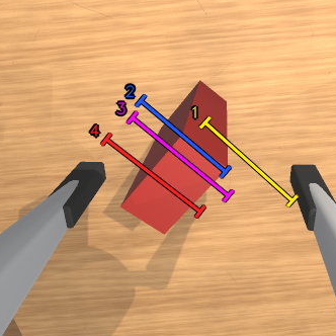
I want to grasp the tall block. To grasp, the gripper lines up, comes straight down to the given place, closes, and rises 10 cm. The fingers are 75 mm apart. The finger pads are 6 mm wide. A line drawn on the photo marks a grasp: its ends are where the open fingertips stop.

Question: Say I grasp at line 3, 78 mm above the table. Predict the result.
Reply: It's held firmly, and lifts cleanly.
